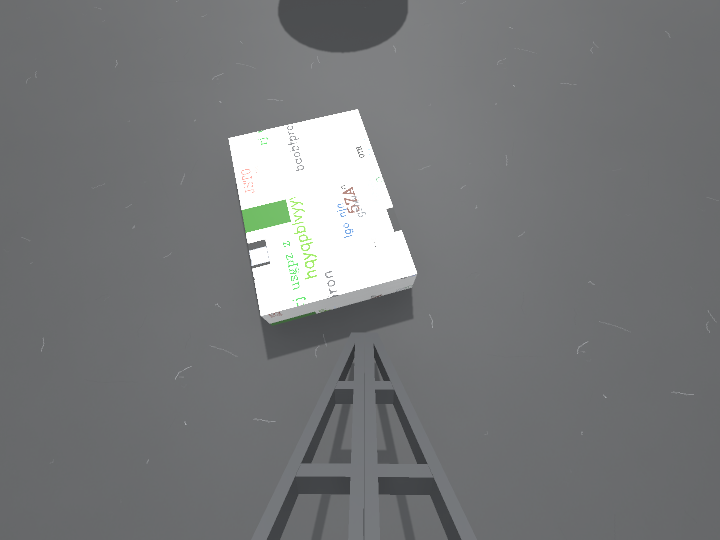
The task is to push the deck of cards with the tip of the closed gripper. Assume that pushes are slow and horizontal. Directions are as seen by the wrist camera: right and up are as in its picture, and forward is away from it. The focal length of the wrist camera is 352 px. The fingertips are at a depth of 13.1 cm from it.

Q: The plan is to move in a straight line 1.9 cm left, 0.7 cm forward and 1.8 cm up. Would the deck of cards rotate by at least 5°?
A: Yes.
